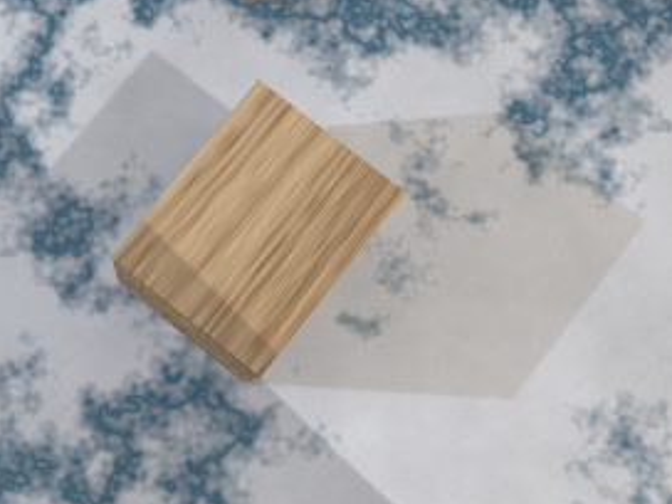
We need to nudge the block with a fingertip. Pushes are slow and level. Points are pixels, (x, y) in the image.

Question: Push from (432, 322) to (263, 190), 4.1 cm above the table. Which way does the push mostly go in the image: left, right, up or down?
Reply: left

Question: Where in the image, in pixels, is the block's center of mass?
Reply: (250, 241)

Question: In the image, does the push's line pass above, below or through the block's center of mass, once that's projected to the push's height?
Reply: Above it

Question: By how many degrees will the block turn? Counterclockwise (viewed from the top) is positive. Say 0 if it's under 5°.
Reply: 38
